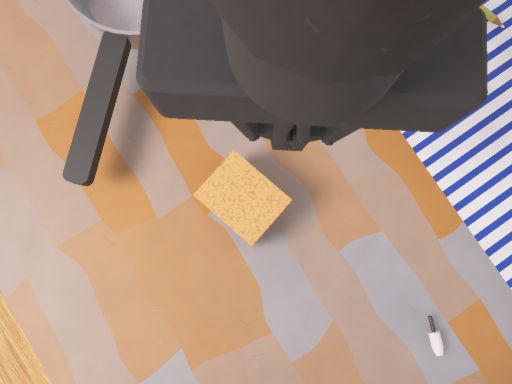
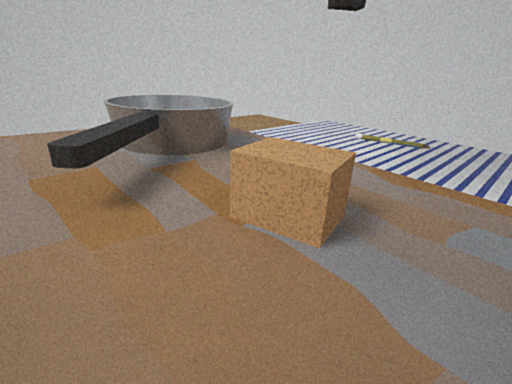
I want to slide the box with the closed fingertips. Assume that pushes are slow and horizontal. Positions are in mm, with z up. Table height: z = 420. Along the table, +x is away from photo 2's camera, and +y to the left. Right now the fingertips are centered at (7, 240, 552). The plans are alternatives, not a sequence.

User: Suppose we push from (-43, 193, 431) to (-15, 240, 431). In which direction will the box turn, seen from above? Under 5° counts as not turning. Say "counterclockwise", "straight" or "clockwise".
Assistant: counterclockwise

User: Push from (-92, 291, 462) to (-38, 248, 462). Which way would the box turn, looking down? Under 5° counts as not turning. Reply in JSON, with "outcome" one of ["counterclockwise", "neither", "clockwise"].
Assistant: {"outcome": "counterclockwise"}

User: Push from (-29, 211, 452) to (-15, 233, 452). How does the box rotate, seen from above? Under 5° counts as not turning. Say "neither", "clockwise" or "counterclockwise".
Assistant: counterclockwise

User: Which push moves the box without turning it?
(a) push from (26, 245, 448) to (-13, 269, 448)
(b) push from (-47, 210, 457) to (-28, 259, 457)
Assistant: (b)

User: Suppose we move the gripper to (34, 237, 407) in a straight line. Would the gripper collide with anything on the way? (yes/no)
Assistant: yes

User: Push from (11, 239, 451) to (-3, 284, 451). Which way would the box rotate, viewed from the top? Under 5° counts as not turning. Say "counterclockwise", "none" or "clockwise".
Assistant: counterclockwise

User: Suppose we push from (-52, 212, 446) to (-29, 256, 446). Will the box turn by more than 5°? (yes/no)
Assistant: no

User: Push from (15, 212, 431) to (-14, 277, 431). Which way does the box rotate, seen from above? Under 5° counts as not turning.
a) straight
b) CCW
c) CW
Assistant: b

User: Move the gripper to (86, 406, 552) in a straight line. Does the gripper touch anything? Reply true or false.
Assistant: false

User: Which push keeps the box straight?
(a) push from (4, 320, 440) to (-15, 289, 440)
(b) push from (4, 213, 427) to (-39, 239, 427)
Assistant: (a)
